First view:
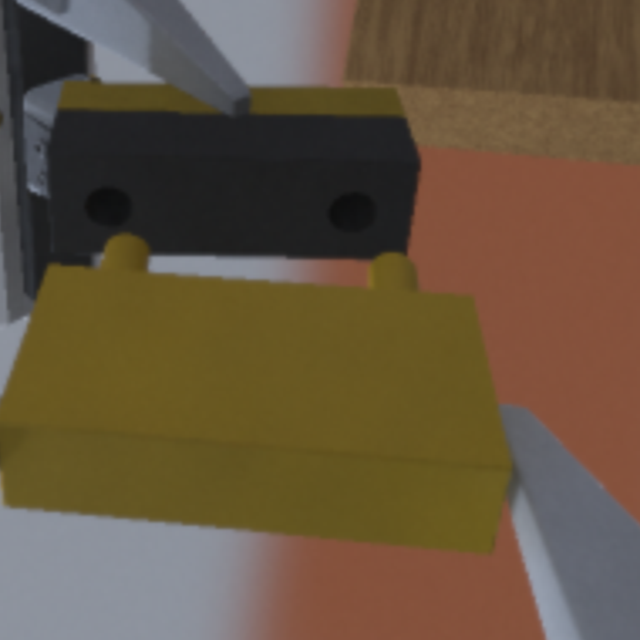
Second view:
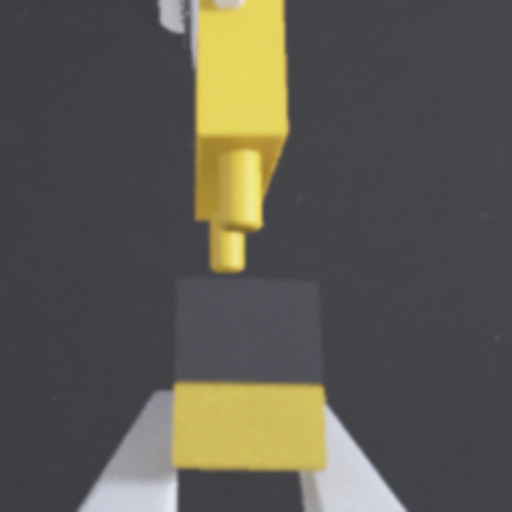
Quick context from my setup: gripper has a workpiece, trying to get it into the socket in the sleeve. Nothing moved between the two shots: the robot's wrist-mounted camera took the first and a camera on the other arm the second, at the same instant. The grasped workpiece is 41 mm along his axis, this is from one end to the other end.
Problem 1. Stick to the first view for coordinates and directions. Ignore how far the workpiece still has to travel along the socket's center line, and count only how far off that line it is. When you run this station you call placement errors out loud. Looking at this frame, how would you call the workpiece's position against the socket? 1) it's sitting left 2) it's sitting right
2

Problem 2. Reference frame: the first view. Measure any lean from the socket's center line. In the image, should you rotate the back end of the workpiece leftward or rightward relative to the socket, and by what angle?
Rightward, 5°

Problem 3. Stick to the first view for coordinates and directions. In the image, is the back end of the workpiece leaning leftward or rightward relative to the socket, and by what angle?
Leftward, 5°
